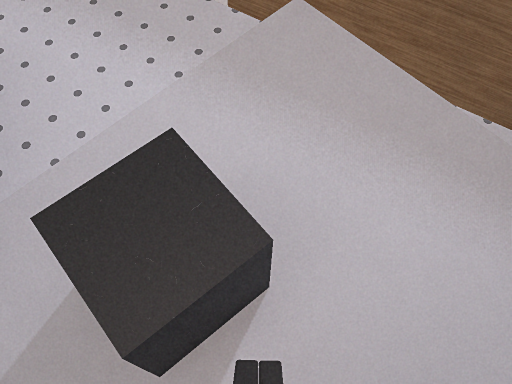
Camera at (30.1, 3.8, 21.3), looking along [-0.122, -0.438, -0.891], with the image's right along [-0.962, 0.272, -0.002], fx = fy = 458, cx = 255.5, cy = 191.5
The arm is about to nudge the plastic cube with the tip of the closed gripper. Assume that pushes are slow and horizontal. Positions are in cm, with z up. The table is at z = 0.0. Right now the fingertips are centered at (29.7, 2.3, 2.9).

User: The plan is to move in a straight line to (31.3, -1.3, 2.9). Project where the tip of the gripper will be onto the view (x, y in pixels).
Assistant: (194, 296)

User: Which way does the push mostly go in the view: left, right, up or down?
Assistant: up

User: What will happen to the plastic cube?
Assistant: It slides along with almost no turn.

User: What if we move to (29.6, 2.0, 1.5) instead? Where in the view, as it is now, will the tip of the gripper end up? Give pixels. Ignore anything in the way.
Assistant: (257, 374)

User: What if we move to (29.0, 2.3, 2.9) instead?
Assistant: (276, 373)
